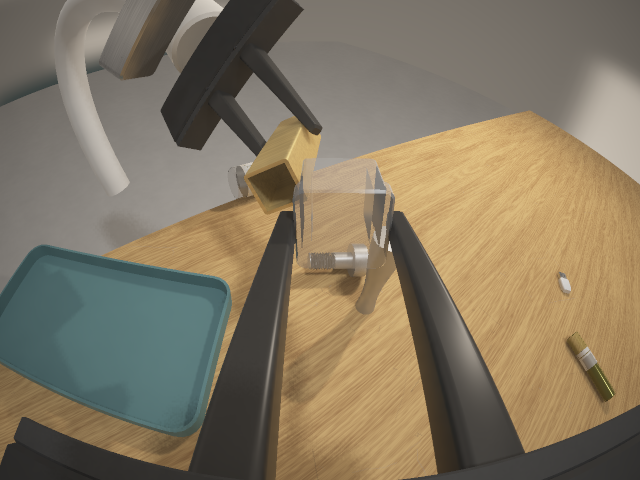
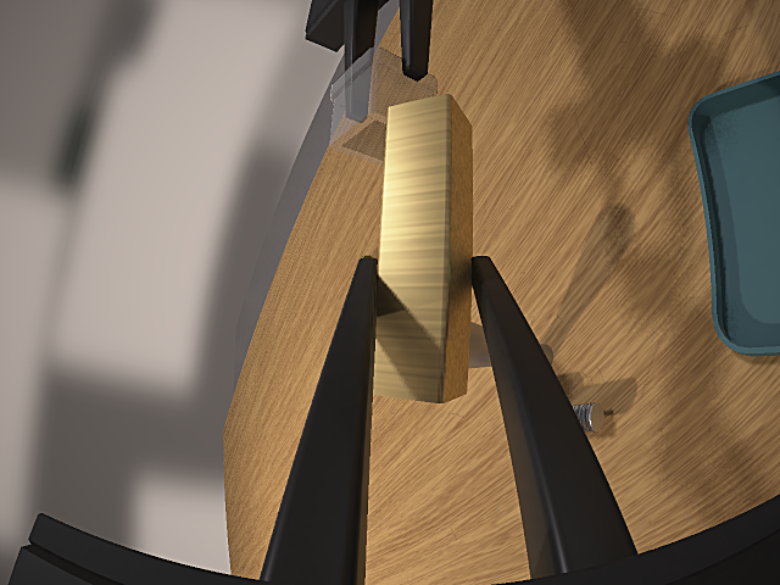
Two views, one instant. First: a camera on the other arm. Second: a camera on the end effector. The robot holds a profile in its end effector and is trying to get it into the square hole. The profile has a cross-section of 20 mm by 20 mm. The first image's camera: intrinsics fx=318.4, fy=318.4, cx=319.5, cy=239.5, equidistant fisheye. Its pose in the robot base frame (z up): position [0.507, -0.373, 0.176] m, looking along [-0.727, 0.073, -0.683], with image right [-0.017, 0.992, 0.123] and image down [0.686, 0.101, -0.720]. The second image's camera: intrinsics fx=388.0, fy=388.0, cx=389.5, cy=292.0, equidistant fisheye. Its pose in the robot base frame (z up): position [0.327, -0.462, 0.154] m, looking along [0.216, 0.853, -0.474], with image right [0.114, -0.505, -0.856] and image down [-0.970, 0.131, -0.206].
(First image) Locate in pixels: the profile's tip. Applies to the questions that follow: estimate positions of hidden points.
(275, 188)
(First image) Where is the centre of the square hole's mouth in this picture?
(338, 191)
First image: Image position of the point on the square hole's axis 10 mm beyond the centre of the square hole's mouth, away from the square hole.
(337, 179)
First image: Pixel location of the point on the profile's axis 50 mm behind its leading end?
(293, 145)
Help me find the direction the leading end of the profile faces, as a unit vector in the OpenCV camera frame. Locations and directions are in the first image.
[-0.07, 0.59, -0.80]
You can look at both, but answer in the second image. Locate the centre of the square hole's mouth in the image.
(381, 143)
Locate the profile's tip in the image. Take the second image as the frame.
(431, 117)
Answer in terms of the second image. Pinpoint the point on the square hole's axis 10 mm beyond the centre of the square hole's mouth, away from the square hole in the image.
(381, 168)
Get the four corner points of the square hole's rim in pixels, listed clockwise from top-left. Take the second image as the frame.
(341, 146), (375, 120), (423, 141), (387, 162)
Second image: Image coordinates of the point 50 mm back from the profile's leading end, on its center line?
(426, 282)
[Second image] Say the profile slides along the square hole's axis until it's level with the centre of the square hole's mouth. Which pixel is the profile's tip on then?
(430, 111)
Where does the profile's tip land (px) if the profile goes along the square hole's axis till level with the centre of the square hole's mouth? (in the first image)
(274, 190)
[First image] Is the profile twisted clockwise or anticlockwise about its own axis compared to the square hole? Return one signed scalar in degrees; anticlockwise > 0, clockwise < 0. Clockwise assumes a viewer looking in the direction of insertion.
-24
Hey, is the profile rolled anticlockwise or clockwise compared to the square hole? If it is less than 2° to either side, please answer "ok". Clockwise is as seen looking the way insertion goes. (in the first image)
Clockwise
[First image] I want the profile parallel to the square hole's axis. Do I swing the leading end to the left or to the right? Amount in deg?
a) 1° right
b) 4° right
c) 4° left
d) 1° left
b
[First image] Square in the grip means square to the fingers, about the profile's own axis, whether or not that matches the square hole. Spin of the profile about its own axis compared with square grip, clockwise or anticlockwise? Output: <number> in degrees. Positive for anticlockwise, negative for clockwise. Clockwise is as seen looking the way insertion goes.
27
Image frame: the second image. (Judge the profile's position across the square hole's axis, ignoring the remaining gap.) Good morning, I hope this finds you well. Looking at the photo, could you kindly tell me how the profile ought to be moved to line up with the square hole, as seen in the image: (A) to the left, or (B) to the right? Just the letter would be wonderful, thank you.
A
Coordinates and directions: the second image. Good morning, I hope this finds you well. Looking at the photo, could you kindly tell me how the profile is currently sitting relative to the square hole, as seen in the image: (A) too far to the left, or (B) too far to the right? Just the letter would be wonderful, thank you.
B
